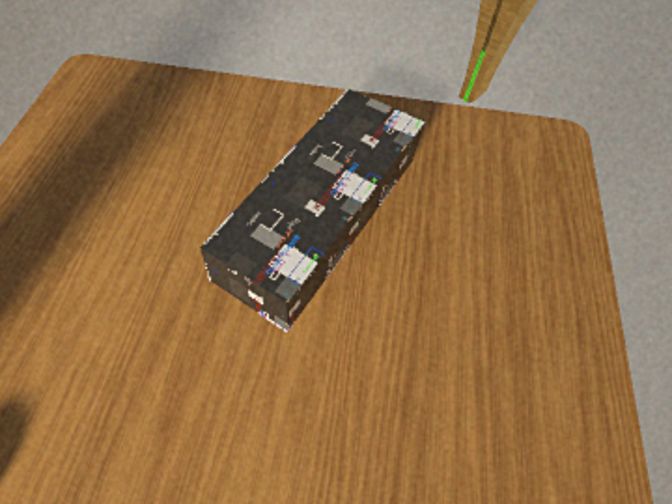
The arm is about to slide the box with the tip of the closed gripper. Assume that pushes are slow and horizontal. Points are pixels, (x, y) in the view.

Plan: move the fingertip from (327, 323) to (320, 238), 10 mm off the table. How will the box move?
It slides, and turns clockwise by about 10° (seen from above).
